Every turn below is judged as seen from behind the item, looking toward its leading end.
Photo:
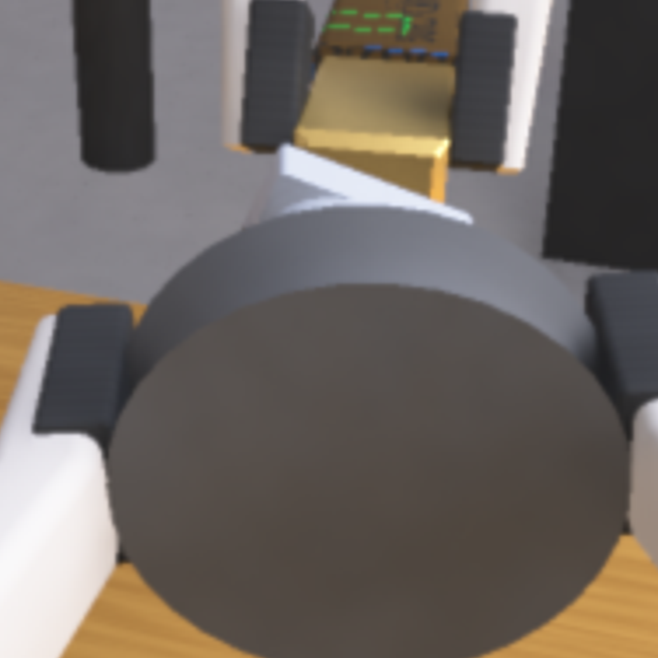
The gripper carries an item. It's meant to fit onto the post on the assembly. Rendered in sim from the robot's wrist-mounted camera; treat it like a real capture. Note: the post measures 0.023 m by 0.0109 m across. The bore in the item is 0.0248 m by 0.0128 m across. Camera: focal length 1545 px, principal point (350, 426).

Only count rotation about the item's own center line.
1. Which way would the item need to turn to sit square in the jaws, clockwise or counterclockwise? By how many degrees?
27° counterclockwise
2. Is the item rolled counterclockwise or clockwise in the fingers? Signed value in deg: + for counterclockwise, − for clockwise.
-27
